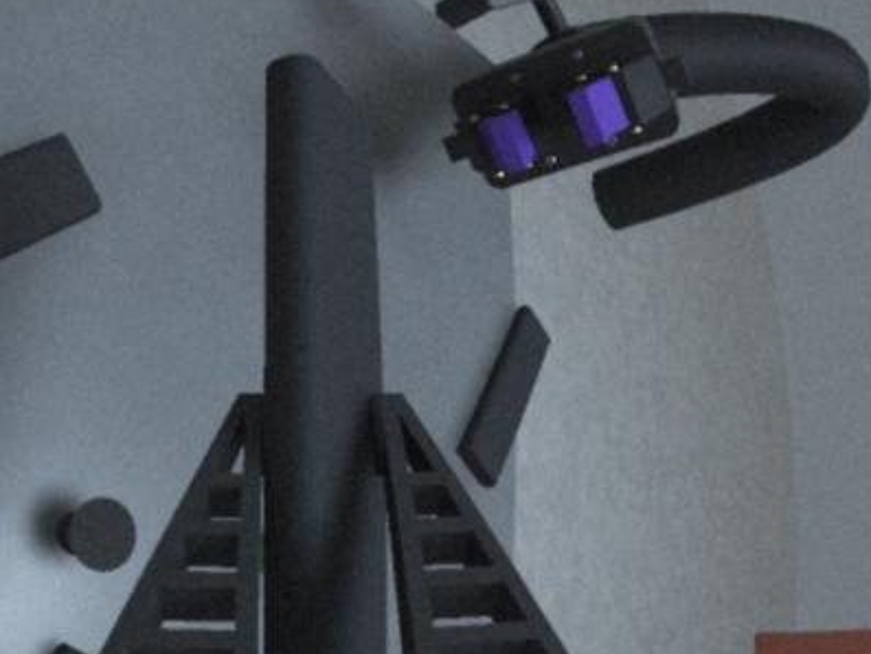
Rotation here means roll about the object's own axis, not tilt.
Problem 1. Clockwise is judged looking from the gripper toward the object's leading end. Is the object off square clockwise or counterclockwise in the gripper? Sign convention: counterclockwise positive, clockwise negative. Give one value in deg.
29

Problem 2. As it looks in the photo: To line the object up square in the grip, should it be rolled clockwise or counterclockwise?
Clockwise
